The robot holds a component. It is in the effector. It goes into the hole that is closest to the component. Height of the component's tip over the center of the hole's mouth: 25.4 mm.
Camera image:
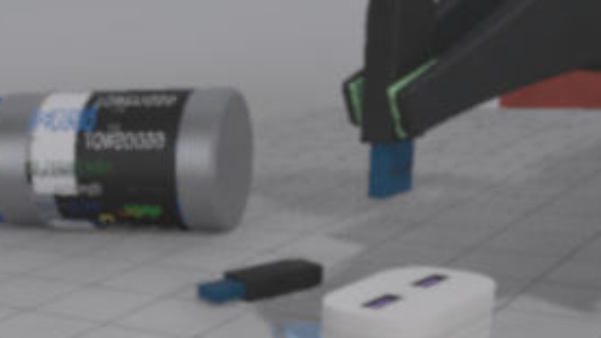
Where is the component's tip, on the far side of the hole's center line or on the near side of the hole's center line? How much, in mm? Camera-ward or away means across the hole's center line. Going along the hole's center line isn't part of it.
0.0 mm
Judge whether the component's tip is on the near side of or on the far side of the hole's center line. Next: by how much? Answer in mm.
0.0 mm
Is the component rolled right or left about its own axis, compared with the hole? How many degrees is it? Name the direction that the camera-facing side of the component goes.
0.0 deg
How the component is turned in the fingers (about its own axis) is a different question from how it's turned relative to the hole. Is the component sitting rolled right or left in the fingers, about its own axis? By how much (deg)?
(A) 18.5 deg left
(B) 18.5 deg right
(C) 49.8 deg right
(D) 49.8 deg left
B
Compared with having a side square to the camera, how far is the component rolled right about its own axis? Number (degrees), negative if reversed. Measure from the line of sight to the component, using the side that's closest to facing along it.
-31.7
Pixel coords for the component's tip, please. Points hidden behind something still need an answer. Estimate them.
(389,194)
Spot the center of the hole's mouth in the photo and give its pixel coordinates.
(382,301)
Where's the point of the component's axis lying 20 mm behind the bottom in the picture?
(395,102)
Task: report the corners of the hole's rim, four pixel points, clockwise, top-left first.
(358,306), (387,294), (405,297), (376,309)
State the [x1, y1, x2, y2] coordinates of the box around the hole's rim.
[358, 294, 405, 309]
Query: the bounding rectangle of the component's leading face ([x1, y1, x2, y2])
[366, 189, 412, 199]
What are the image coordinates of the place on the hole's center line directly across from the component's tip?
(388,194)
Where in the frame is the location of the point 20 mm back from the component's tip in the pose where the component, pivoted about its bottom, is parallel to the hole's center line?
(395,102)
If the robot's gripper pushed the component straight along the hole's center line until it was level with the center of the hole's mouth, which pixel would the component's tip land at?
(382,301)
